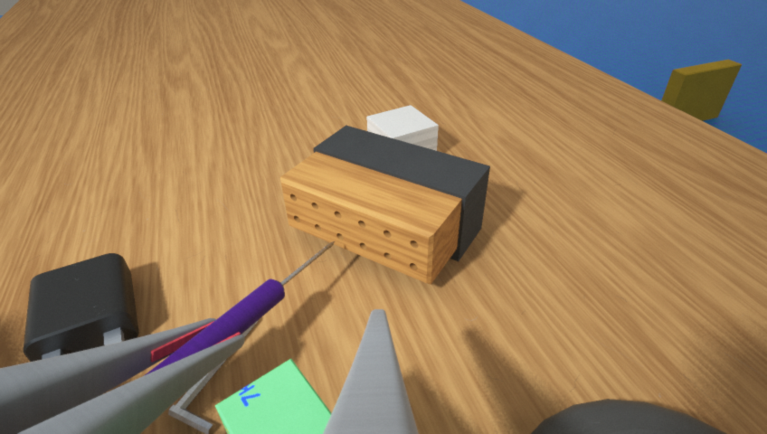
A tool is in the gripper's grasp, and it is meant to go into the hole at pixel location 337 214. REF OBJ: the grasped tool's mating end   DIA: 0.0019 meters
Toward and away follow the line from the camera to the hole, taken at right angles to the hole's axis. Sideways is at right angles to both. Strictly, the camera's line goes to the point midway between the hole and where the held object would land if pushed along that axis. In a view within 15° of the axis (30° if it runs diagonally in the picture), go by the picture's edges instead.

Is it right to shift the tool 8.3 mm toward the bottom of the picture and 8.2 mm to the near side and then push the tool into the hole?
Not yet. That move goes the wrong way. Swing the tool's back end 4° toward the bottom of the picture and 6° to the far side, pivoting on its tip. Shift the tool 8.3 mm toward the top of the picture and 8.2 mm to the near side. Then guide it straight in.
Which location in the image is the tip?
(334, 241)
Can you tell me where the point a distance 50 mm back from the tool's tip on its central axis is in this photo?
(261, 300)
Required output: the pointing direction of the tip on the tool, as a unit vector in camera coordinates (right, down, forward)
[0.51, -0.43, 0.75]
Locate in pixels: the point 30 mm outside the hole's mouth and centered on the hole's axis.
(297, 251)
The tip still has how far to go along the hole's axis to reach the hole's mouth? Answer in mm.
6.2 mm
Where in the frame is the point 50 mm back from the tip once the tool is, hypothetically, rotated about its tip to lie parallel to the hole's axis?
(262, 311)
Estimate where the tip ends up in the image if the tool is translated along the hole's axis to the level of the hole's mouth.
(342, 234)
